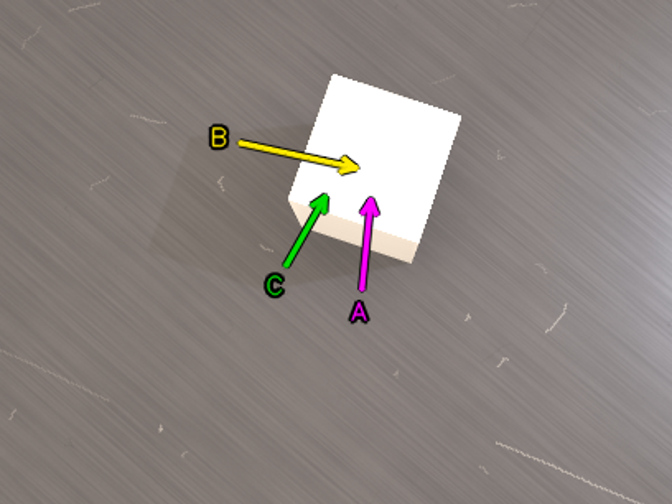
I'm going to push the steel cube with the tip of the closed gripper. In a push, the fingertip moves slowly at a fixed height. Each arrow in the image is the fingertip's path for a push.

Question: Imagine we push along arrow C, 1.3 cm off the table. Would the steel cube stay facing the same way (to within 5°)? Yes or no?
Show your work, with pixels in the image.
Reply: The push goes from [286, 265] to [324, 197].
In the image, it goes mostly up.
The center of mass is at [375, 175]. Projected to the push's height, it's at [375, 182].
The push's line passes left of the center of mass.
Pushing up, left of the center of mass, turns it clockwise.
Answer: No
